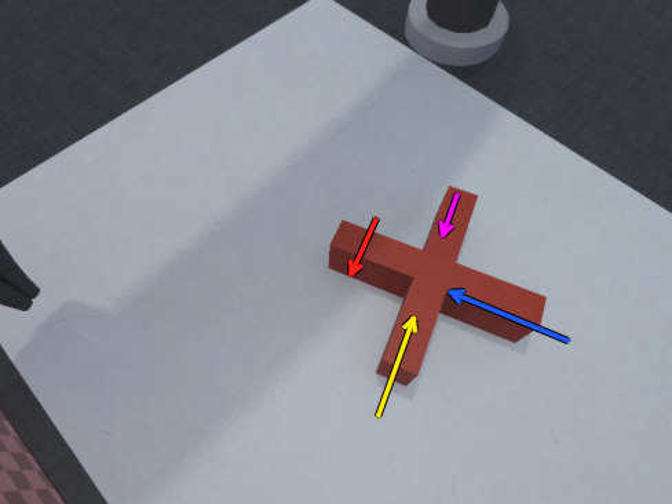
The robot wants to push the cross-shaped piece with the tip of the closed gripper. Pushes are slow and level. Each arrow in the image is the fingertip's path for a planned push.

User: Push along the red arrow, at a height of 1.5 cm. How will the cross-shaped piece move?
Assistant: It slides, and turns counterclockwise by about 25° (seen from above).
